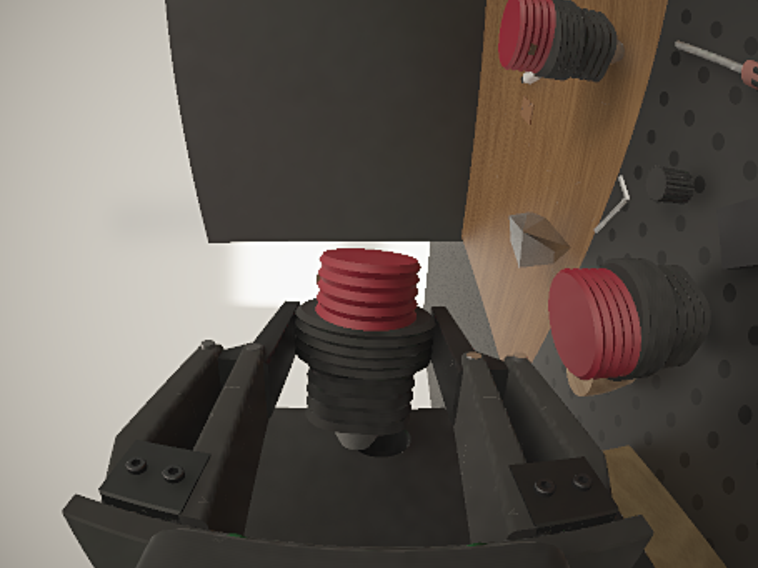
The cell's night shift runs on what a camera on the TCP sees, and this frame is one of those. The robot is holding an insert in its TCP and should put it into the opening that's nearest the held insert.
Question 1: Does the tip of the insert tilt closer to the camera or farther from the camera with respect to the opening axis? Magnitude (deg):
closer, 5°
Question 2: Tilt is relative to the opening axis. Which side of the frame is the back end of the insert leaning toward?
Right
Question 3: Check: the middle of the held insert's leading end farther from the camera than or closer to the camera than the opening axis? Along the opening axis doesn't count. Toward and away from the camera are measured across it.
closer
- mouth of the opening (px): (380, 438)
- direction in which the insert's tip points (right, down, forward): [-0.08, 0.99, 0.14]
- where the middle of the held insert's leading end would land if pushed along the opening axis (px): (355, 443)
